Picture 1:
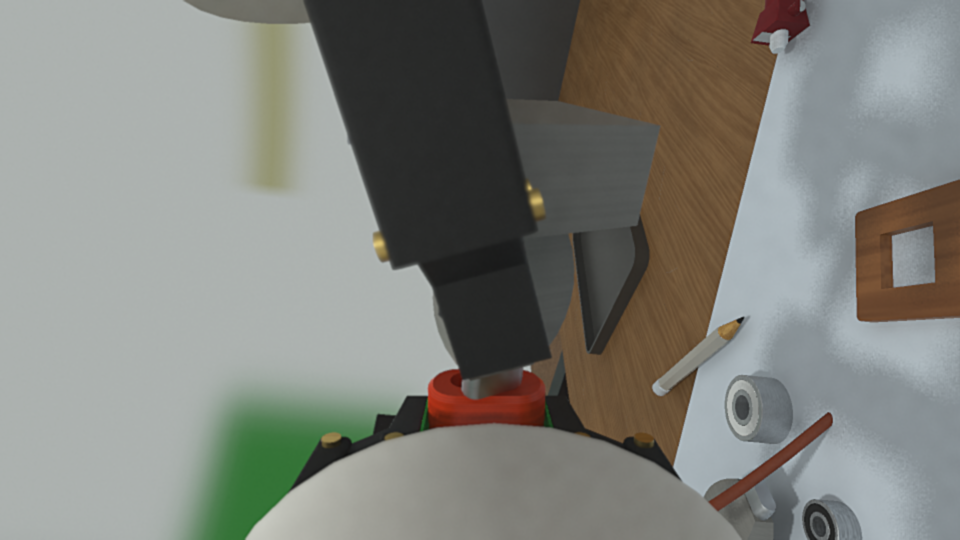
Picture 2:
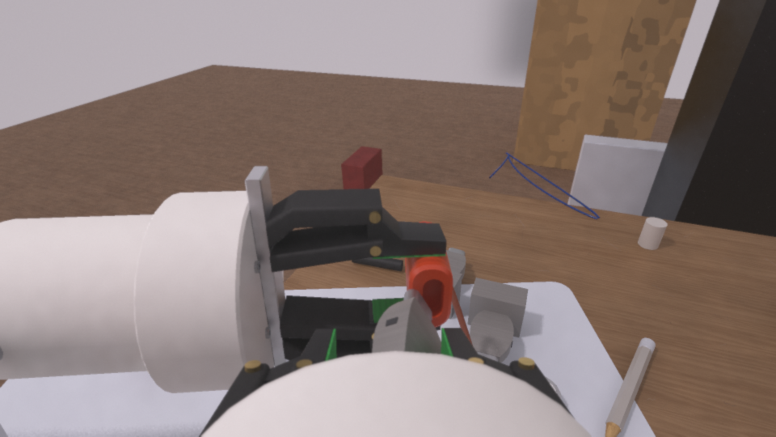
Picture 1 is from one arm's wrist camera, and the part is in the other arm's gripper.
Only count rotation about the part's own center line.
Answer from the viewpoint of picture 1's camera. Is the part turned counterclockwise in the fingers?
Yes

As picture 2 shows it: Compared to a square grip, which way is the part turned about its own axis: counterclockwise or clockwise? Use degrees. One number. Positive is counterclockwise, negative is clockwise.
30

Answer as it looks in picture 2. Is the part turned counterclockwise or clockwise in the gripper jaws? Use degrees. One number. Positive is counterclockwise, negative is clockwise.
30

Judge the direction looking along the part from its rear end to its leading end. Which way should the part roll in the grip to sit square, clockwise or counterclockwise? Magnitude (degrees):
30° clockwise
